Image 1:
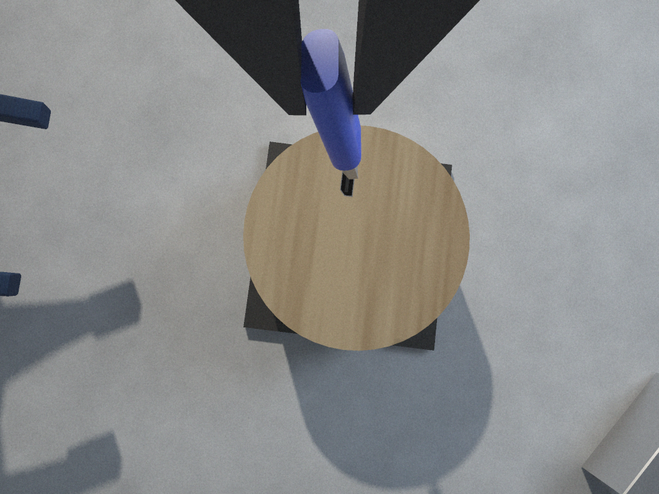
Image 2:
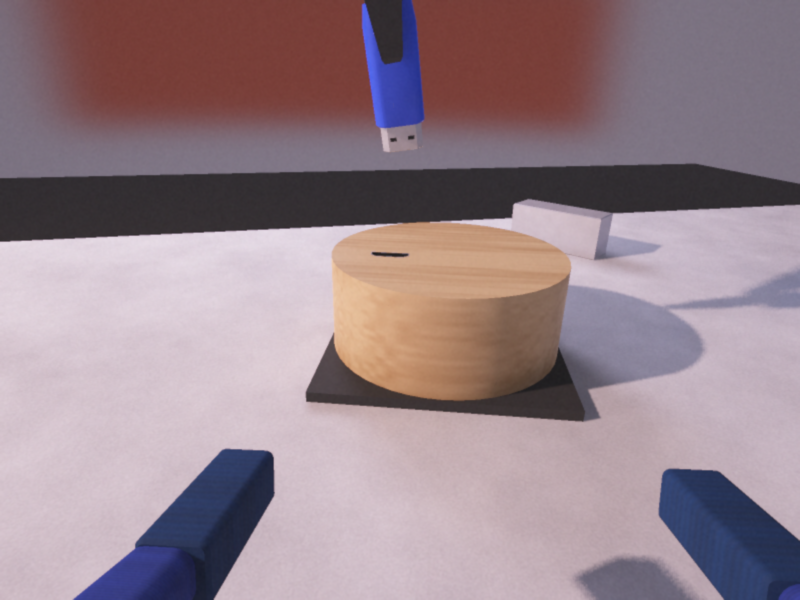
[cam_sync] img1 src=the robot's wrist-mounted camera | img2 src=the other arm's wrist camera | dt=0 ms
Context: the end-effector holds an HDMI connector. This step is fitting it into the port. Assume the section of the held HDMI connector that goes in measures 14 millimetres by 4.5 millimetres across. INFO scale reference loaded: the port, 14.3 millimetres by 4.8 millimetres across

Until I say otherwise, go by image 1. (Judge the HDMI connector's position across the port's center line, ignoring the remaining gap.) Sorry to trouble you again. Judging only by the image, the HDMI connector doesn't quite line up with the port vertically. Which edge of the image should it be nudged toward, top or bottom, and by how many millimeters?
Top, 4.4 mm
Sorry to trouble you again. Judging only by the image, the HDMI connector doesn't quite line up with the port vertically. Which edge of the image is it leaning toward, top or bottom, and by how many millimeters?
Bottom, 4.4 mm
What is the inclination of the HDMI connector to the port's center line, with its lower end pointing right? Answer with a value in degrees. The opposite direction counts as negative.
12
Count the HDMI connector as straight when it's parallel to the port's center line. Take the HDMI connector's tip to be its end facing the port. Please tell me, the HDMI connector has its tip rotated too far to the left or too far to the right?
Too far to the right.
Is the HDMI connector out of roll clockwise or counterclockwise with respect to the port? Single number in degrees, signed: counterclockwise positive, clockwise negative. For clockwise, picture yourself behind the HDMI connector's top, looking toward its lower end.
7
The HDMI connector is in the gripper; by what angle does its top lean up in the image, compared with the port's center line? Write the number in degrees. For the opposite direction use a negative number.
8
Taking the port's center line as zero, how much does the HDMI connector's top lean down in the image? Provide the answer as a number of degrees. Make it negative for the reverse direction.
-8
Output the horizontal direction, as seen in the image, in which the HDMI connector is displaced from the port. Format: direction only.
left
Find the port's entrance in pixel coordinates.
(347, 178)
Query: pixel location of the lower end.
(350, 158)
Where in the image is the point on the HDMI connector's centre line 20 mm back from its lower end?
(340, 124)
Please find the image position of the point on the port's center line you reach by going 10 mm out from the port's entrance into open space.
(349, 171)
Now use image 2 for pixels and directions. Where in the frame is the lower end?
(403, 148)
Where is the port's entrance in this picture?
(389, 254)
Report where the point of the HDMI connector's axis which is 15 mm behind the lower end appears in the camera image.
(398, 104)
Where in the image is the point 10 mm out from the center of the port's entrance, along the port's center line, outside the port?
(390, 229)
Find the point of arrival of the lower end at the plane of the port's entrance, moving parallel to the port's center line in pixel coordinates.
(401, 256)
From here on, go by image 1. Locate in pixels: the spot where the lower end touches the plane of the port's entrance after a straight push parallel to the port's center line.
(343, 188)
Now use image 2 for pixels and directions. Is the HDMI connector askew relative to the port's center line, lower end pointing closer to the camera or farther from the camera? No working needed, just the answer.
Farther
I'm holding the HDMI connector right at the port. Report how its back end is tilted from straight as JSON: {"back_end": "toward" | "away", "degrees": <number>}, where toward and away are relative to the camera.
{"back_end": "toward", "degrees": 13}
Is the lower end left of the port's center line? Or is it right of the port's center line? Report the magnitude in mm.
4.4 mm right
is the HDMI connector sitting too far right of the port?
yes
